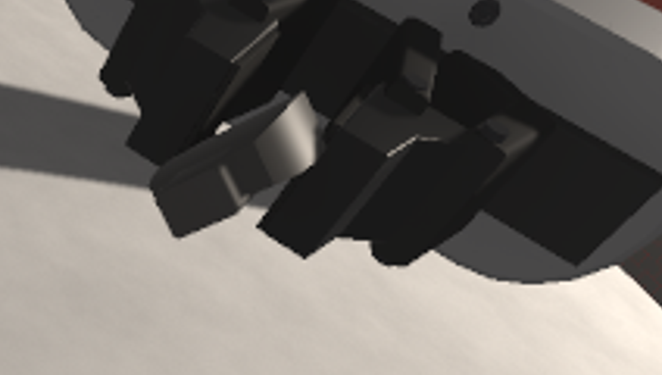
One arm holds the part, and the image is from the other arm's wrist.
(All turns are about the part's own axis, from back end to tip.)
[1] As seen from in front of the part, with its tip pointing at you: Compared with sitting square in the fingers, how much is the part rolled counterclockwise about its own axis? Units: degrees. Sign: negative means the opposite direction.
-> -31
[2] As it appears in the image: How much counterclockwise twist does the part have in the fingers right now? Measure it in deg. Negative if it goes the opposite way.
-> -31
